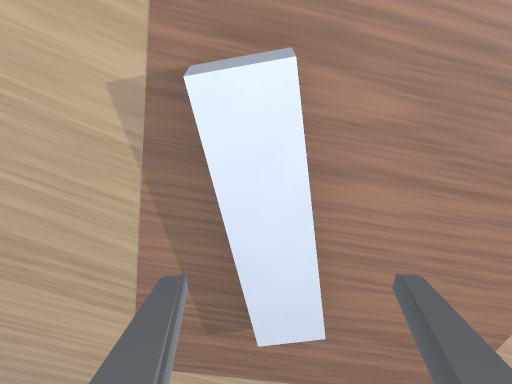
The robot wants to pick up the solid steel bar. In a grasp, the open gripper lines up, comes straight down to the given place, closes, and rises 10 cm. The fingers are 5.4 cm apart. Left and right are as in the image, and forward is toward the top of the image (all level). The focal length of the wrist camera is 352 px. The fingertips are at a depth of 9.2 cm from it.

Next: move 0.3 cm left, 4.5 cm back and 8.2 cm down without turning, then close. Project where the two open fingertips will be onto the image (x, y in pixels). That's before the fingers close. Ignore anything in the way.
(214, 224) and (317, 224)

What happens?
It's held firmly, and lifts cleanly.

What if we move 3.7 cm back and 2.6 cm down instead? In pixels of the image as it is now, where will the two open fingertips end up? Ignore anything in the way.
(208, 298) and (349, 297)

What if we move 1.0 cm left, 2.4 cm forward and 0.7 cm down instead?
(138, 187) and (361, 187)

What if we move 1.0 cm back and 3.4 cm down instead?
(204, 230) and (355, 229)

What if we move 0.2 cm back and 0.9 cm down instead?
(192, 260) and (381, 259)

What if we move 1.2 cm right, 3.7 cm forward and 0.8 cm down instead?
(229, 135) and (470, 135)

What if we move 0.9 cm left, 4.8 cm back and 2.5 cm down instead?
(186, 321) and (323, 320)

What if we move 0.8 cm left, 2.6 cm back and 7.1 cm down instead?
(200, 208) and (314, 207)
